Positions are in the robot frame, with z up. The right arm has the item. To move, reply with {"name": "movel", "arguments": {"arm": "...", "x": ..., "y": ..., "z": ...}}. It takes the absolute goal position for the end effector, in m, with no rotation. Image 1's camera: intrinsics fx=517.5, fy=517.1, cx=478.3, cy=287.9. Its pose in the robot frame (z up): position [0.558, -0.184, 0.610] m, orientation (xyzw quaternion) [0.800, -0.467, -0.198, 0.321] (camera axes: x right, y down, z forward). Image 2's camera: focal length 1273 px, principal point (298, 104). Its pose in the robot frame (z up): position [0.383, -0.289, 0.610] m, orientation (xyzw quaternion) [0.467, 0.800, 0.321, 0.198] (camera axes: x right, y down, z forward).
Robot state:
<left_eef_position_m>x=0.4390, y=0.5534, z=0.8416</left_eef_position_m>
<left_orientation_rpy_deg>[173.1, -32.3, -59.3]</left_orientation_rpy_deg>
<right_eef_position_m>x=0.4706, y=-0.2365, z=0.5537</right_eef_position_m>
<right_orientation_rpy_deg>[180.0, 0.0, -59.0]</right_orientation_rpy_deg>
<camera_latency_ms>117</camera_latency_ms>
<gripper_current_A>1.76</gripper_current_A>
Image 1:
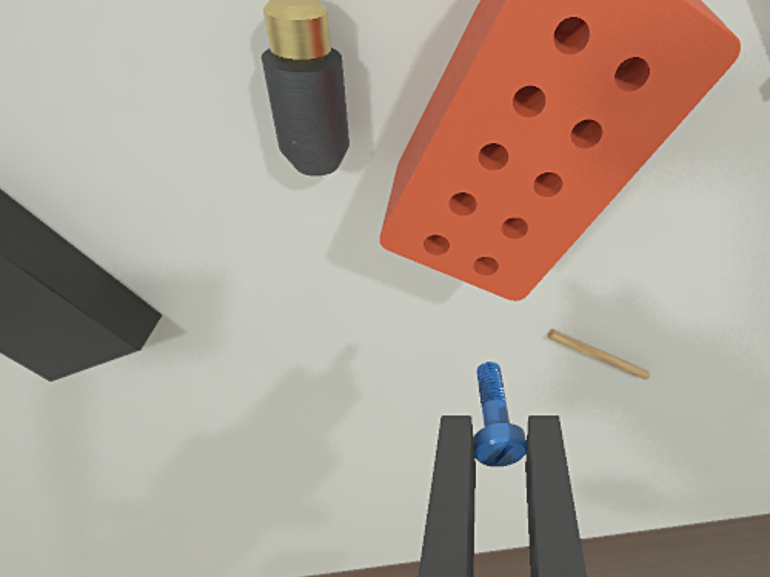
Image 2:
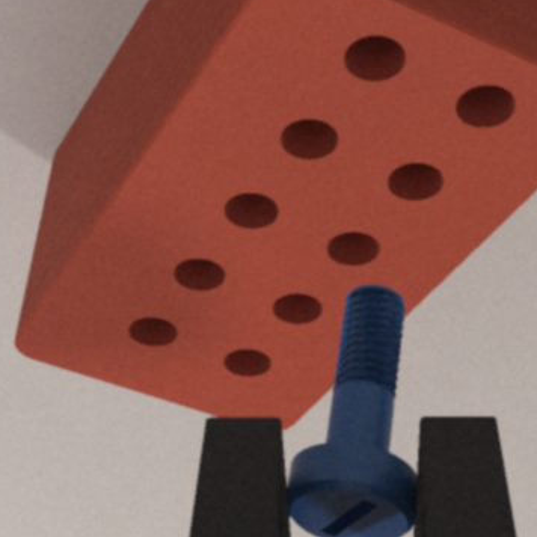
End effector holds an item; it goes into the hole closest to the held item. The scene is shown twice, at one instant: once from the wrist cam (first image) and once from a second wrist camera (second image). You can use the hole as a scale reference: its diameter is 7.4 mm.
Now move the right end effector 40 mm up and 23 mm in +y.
{"name": "movel", "arguments": {"arm": "right", "x": 0.4706, "y": -0.2135, "z": 0.5937}}
